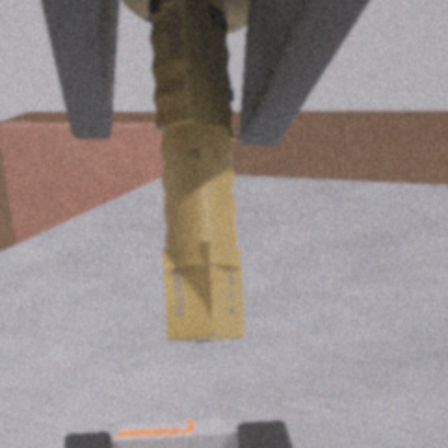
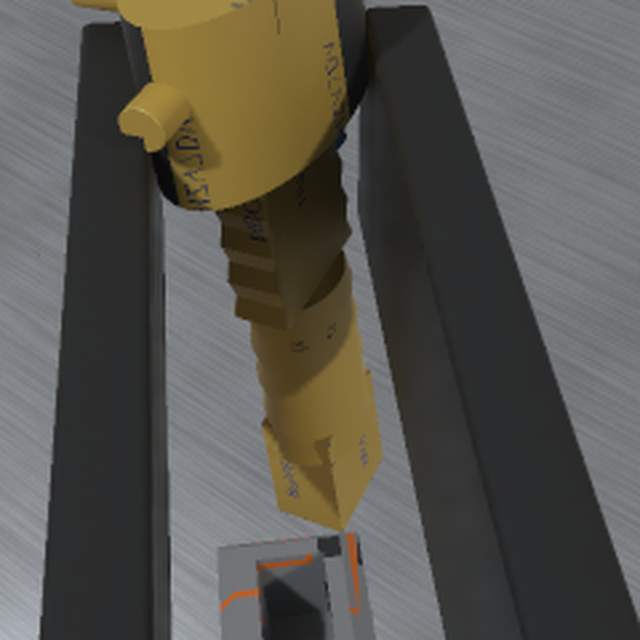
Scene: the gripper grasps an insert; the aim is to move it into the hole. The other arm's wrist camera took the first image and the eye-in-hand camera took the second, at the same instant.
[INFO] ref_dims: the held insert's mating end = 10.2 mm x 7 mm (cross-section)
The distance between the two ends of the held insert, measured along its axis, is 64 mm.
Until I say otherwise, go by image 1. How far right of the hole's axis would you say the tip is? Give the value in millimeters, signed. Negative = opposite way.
5.6

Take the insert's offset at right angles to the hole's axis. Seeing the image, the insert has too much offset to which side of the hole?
The right

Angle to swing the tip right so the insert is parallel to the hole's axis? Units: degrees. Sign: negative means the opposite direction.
1

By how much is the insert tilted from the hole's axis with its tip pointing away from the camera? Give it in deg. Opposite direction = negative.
1

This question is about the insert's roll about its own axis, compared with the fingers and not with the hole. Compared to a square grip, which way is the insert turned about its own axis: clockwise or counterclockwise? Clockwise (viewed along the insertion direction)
Clockwise

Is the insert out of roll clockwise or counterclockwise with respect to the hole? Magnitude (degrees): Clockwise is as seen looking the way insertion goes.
Clockwise, 31°

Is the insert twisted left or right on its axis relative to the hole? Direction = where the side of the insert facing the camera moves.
Left

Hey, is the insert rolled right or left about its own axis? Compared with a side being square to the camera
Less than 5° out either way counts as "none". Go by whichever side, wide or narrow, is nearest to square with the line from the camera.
Left

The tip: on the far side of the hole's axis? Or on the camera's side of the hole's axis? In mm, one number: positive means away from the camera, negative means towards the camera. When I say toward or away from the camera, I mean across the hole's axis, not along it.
4.5

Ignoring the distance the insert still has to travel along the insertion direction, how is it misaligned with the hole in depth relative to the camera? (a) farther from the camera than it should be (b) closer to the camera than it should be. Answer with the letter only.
a
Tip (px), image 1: [206, 339]
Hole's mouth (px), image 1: [171, 421]
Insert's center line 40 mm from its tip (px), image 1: [191, 52]
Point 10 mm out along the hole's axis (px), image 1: [166, 347]
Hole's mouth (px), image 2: [293, 598]
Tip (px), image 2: [331, 486]
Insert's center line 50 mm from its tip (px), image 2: [261, 78]
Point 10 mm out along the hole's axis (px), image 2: [279, 532]
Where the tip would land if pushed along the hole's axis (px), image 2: [345, 558]
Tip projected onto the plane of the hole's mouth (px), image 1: [211, 418]

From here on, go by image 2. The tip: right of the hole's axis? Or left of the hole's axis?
Right

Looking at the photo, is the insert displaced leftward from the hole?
No
